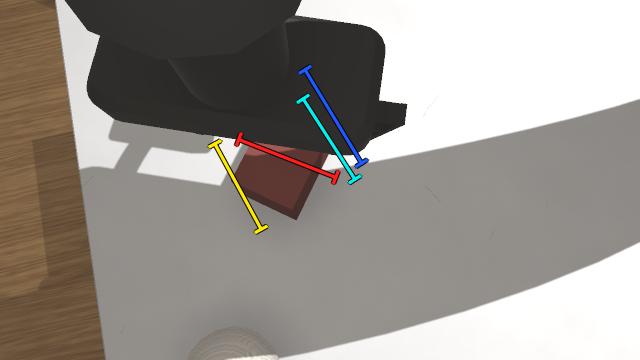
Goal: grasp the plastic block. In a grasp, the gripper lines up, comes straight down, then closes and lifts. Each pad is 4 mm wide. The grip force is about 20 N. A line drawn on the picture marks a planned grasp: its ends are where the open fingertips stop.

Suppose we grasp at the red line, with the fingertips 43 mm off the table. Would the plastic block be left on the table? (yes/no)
no
